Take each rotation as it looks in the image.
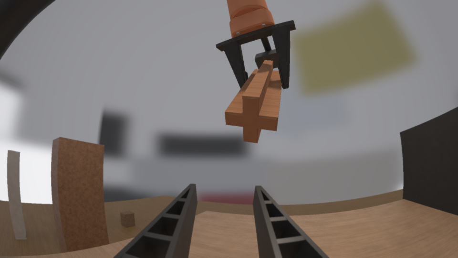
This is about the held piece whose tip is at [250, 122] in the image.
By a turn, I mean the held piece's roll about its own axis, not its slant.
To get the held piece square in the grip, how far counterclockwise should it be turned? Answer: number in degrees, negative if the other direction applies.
18
